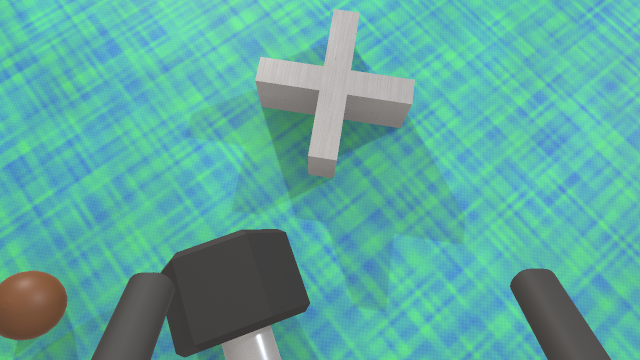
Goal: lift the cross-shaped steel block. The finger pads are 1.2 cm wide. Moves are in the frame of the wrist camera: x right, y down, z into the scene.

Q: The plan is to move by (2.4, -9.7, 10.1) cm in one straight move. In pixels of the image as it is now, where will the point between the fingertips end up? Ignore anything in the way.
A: (377, 56)

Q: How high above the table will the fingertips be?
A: 4.3 cm

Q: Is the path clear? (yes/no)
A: yes
